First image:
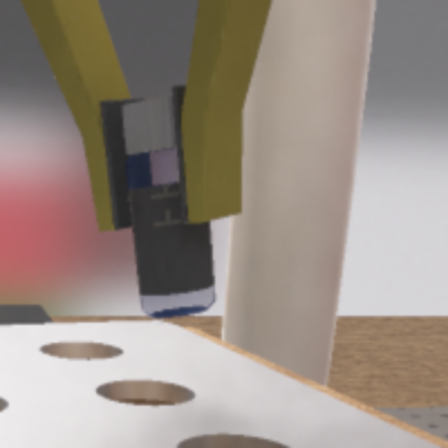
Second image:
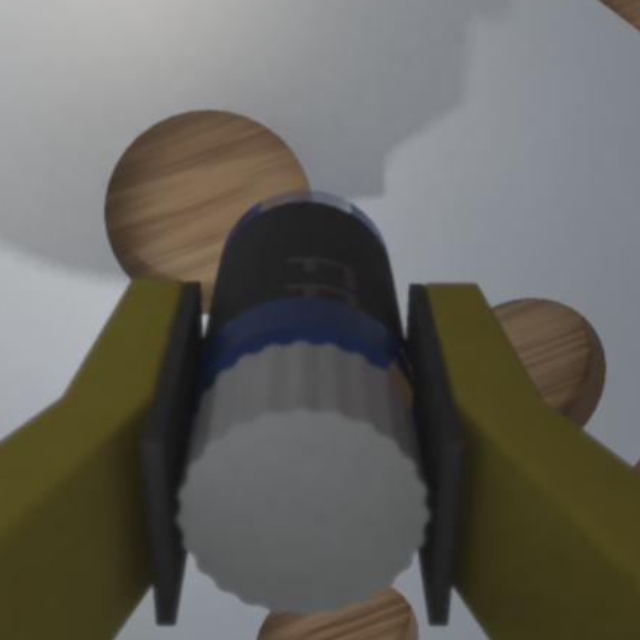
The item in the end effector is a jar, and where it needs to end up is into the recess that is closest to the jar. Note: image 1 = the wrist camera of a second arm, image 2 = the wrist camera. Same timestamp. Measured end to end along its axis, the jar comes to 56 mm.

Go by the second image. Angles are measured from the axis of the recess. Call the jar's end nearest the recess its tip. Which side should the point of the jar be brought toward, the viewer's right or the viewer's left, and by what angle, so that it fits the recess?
The viewer's left, 10°
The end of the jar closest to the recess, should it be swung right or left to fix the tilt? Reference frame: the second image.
It should be swung left.
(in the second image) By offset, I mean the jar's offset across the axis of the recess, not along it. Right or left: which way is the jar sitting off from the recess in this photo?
right
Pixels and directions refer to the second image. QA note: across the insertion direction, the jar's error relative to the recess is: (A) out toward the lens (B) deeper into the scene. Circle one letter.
B
